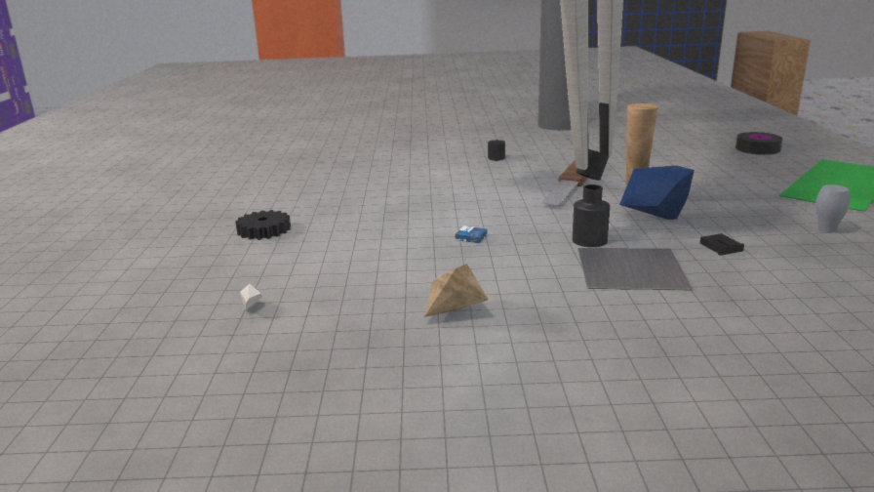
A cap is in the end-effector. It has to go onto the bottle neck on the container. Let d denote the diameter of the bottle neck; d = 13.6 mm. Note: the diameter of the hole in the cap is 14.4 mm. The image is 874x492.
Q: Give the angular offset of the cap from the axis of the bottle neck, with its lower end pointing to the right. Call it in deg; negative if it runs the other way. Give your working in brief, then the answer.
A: Lower end at (587, 176)
10 mm back along its center line: (592, 163)
If it were straight, that would be at (588, 162)
The difference has a component of 4.2 px to the right
At about 1.46 px/mm, that's 4.2 / 1.46 = 2.9 mm
Its rear end leans asin(2.9 / 10) = 17° that way, so its lower end points to the left
Answer: -17

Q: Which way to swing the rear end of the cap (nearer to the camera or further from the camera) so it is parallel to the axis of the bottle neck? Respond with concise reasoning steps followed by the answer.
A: If it were straight, the cap would be seen about 73° from end-on
It's seen about 95° from end-on
Its rear end leans 95 - 73 = 22° further from the camera, so its lower end points nearer to the camera
Answer: Nearer
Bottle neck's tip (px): (592, 187)
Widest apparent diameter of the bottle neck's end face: 19 px
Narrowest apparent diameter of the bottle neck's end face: 6 px
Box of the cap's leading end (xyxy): [575, 172, 600, 180]
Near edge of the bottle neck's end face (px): (592, 190)
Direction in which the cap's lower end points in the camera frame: [-0.34, 0.94, 0.08]
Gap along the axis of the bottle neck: 8.9 mm
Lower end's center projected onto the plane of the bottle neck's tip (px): (587, 188)
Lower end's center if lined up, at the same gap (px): (593, 175)
